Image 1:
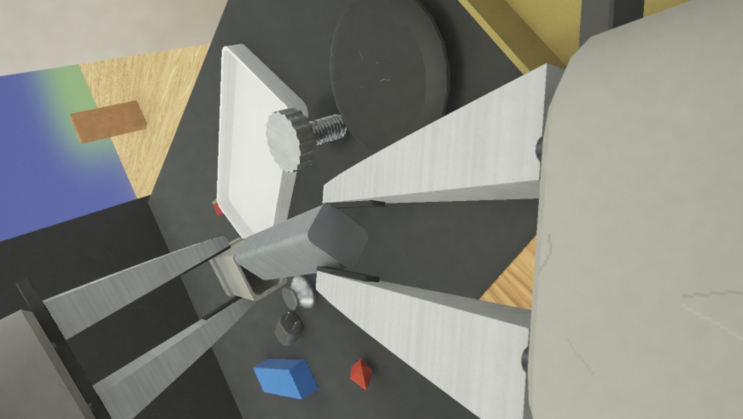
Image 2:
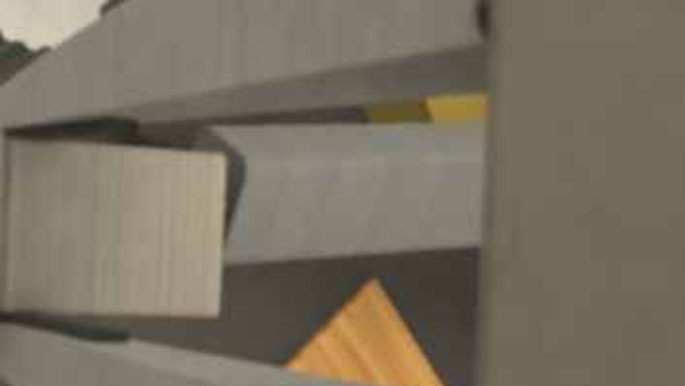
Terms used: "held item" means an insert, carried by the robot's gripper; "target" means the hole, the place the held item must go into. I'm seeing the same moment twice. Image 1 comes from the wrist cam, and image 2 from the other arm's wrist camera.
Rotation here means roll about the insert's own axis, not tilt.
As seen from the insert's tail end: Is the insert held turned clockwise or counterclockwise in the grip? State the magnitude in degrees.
29.4 deg clockwise

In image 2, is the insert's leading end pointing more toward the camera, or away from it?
Toward
